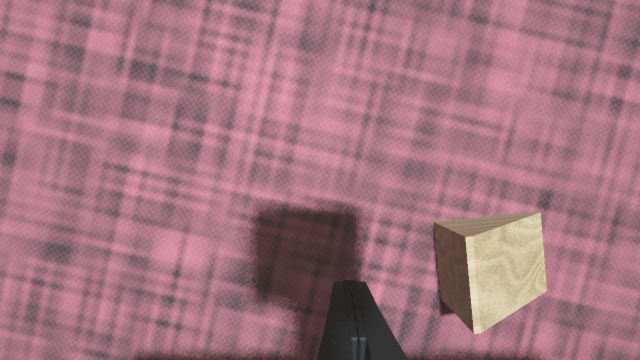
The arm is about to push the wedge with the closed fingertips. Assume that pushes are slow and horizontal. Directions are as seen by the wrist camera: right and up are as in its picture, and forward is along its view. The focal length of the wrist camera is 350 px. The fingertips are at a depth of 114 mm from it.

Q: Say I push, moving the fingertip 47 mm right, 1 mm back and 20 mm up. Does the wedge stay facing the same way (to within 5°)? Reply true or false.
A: false

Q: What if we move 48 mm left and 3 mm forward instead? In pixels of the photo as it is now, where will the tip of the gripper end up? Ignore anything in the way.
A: (203, 288)

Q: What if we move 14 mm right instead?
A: (391, 290)

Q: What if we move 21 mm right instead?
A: (412, 290)

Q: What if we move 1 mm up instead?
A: (348, 286)

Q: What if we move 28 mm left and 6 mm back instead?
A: (261, 296)
